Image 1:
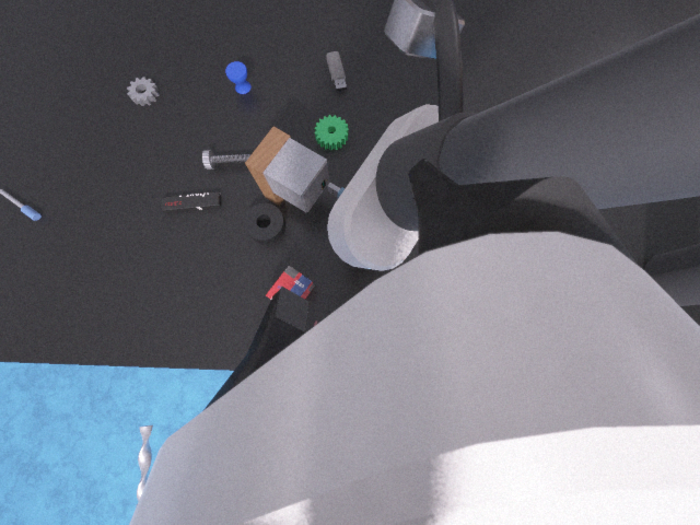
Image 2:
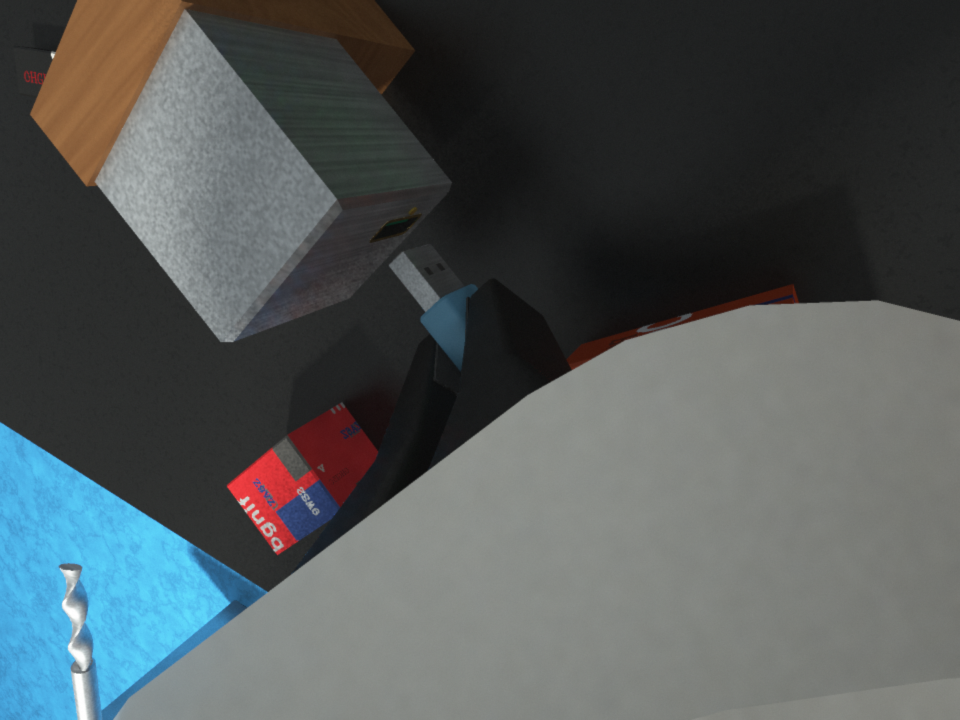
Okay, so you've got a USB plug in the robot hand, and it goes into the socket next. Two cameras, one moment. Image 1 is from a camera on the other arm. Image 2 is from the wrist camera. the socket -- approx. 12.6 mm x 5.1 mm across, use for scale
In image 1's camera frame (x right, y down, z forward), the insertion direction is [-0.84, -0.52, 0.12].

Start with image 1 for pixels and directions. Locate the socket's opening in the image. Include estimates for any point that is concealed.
[323, 184]

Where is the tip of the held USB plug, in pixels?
[329, 186]

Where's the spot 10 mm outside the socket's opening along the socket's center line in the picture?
[332, 189]

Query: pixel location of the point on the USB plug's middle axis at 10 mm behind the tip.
[337, 192]

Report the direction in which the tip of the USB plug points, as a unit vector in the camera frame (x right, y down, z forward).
[-0.84, -0.53, 0.12]

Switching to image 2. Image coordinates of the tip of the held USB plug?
[409, 253]

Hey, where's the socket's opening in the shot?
[396, 227]

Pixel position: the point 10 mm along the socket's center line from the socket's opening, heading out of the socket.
[426, 265]

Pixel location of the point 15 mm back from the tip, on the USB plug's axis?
[456, 312]

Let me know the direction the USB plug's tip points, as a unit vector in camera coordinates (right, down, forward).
[-0.62, -0.78, 0.03]

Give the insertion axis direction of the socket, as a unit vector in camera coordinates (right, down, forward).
[-0.62, -0.78, 0.03]

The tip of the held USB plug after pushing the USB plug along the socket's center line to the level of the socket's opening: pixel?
[390, 229]

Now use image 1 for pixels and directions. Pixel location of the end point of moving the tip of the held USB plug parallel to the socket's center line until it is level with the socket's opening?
[323, 183]

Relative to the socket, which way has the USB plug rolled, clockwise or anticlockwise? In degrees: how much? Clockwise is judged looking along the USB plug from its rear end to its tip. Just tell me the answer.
Clockwise, 2.0 degrees

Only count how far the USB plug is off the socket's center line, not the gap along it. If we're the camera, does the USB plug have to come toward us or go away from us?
away from us

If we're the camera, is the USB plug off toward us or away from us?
toward us

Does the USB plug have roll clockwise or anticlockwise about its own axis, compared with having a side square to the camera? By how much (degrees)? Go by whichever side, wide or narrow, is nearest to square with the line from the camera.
Unclear from this view: probably between 31.0 degrees clockwise and 9.0 degrees anticlockwise. A closer look or another angle would help.
